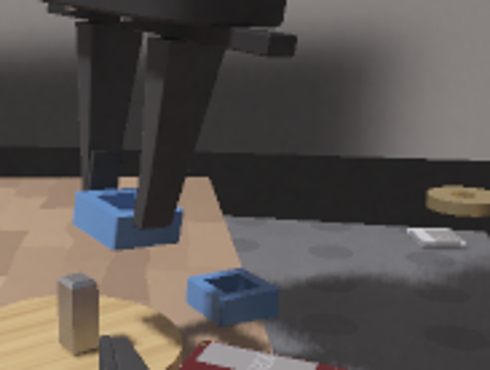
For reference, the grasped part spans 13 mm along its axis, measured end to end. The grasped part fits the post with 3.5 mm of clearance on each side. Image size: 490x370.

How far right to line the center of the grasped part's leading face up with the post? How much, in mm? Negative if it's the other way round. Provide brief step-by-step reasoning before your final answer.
Lower end at [124, 233], post at [77, 277]
Gap along the axis ≈ 12.9 mm
Pushed straight on, it lands at [125, 265]
Its miss has a component of 47.9 px right
Scale that way ≈ 2.7 px/mm
Offset = 47.9 / 2.7 = 17.7 mm
=> -17.7
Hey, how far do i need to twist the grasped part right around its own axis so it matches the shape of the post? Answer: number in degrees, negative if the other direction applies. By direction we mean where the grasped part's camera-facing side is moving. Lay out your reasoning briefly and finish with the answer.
Across its lower end, its midline runs from [91, 237] to [157, 229]
Matched to the post, that would run from [91, 237] to [157, 229]
So it's rolled about 0°
=> 0
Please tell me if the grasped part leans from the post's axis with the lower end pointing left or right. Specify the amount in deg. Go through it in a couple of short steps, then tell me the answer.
Lower end at [124, 233]
10 mm back along its center line: [127, 207]
If it were straight, that would be at [124, 207]
The difference has a component of 3.3 px right
At about 2.74 px/mm, that's 3.3 / 2.74 = 1.2 mm
Its rear end leans asin(1.2 / 10) = 7° that way, so its lower end points left
=> 7° left
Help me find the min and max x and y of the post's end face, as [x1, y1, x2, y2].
[62, 272, 91, 283]
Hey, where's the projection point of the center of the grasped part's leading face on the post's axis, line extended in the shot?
[76, 244]
